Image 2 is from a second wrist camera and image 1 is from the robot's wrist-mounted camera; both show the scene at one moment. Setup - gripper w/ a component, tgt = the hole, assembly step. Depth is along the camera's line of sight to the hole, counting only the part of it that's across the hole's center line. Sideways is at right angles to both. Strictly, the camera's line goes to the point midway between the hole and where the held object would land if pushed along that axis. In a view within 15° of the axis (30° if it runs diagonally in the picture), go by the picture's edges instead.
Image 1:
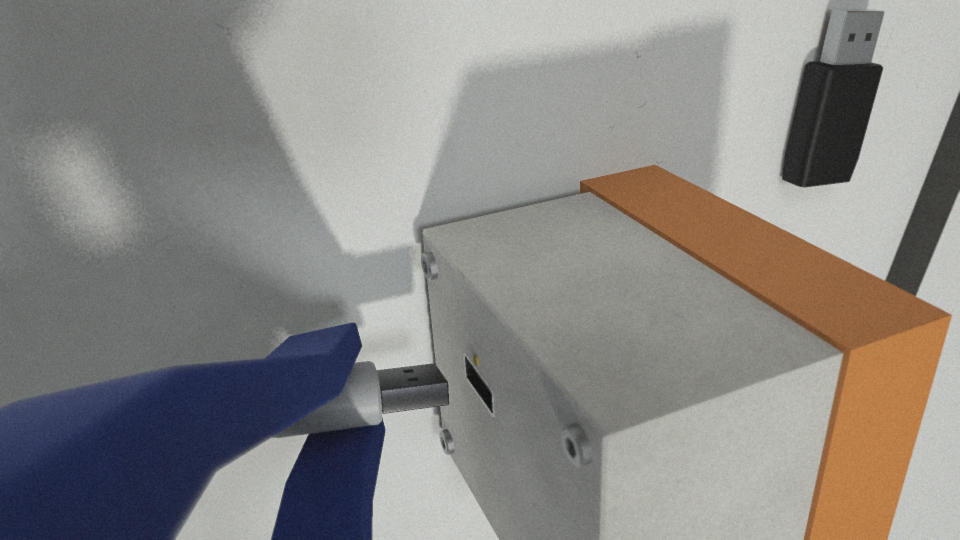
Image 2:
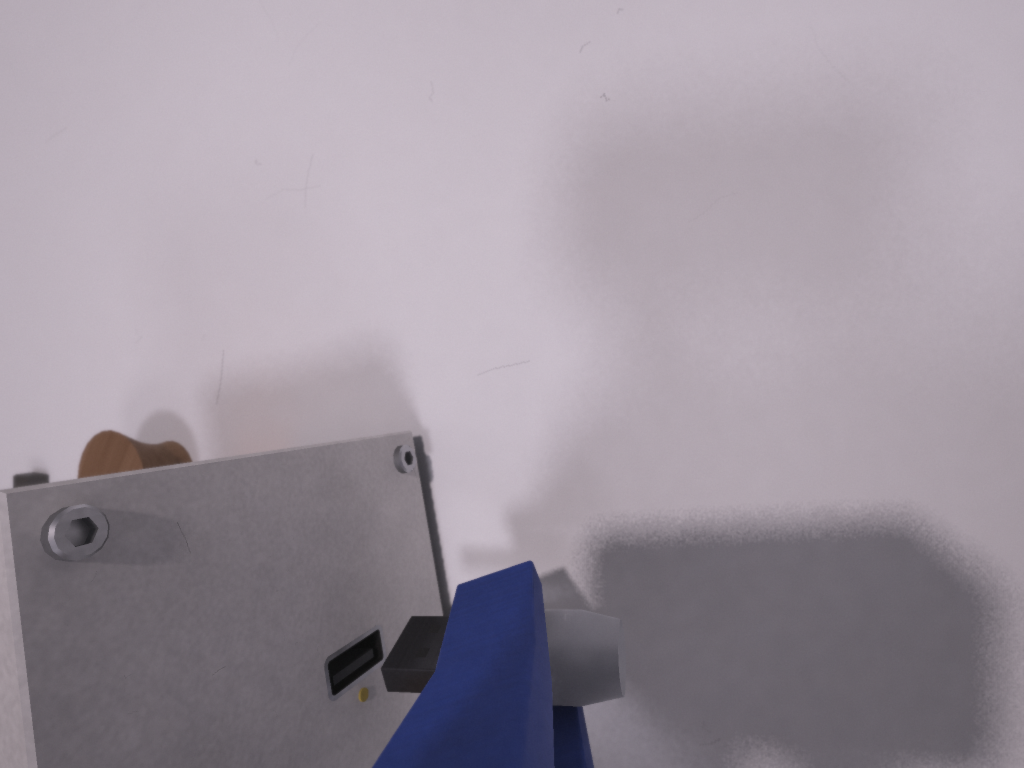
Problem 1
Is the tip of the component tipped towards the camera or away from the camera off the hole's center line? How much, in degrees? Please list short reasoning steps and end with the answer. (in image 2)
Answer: If it were straight, the component would be seen about 53° from end-on
It's seen about 63° from end-on
Its tail end leans 63 - 53 = 10° away from the camera, so its tip points towards the camera
Answer: 10° towards
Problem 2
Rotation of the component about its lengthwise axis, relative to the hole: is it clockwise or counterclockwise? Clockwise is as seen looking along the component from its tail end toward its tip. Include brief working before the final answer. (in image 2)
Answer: Across its tip, its midline runs from [396, 639] to [402, 663]
Matched to the hole, that would run from [398, 637] to [400, 665]
So it's rolled about 17° counterclockwise
Answer: counterclockwise
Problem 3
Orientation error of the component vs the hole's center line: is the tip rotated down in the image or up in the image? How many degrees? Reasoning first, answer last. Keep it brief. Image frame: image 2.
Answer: Tip at [399, 651]
30 mm back along its center line: [583, 655]
If it were straight, that would be at [573, 651]
The difference has a component of 4.6 px down in the image
At about 7.74 px/mm, that's 4.6 / 7.74 = 0.6 mm
Its tail end leans asin(0.6 / 30) = 1° that way, so its tip points up in the image
Answer: 1° up
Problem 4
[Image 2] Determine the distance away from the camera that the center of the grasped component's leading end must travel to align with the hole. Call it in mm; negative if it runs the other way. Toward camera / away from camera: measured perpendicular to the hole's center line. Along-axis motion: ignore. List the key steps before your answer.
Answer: Image 2: tip at [399, 651], hole at [357, 660]
Image 1: tip at [442, 383], hole at [478, 383]
Let g be the gap along the axis, d the offset away from image 2's camera, and s the offset downward in image 2
s ≈ -1.3 mm
In image 2 it looks 6.4 mm out along the axis: 0.76 g + 0.65 d + 0.01 s = 6.4
In image 1 it looks -2.1 mm across the axis (down is positive): -0.89 d - 0.46 s = -2.1
Solving: g = 5.8 mm, d = 3.0 mm
Answer: -3.0
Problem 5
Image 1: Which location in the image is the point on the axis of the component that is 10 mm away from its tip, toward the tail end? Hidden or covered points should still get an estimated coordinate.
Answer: [388, 390]
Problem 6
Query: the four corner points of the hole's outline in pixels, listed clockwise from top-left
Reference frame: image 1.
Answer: [464, 354], [491, 391], [493, 414], [466, 376]
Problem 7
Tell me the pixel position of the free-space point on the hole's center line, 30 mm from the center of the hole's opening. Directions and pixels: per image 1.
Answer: [317, 433]
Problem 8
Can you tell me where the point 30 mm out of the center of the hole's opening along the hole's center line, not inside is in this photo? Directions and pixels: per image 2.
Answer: [526, 661]
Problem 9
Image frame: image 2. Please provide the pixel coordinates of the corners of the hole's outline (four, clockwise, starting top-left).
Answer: [326, 662], [379, 628], [383, 658], [332, 697]
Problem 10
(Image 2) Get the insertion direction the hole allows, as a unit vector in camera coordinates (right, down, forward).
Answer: [-0.90, 0.20, 0.40]
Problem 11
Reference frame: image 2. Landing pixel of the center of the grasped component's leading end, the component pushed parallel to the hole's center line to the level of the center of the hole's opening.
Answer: [370, 651]
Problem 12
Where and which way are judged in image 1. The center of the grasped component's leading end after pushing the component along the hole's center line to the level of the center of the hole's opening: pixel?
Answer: [471, 374]
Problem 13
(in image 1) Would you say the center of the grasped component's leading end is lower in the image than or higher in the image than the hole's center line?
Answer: higher
